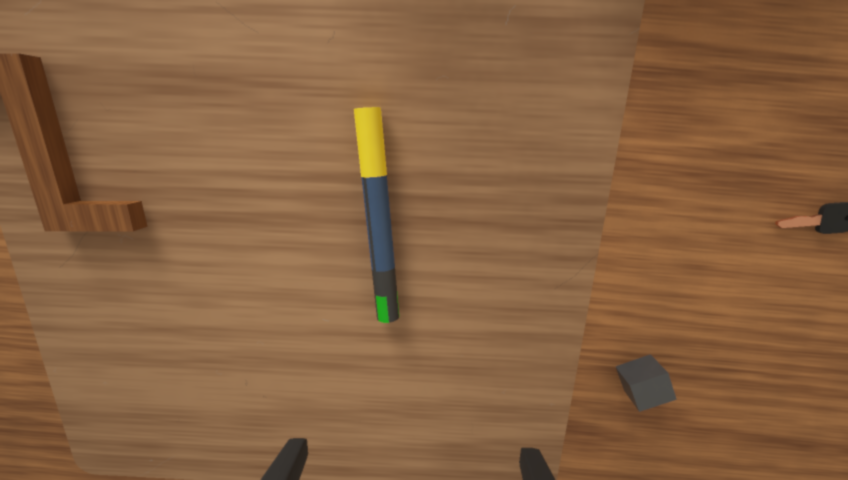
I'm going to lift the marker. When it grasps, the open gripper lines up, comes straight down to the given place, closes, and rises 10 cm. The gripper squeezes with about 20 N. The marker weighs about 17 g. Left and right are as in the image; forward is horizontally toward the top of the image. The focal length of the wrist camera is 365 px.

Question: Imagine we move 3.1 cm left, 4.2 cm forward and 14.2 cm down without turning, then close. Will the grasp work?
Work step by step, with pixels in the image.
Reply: Open fingertips: [325, 220] and [430, 223]
Their height above the table: 0.3 cm
Way in: clear.
The fingers overlap it by 1.3 cm from their tips.
Width at the pads: 1.6 cm
Once gripped, the pads press on it head-on.
Weight: about 17 g
Center of mass: [378, 221], 0.2 cm horizontally from the middle of where it's gripped
The pads can hold that.
Answer: Yes
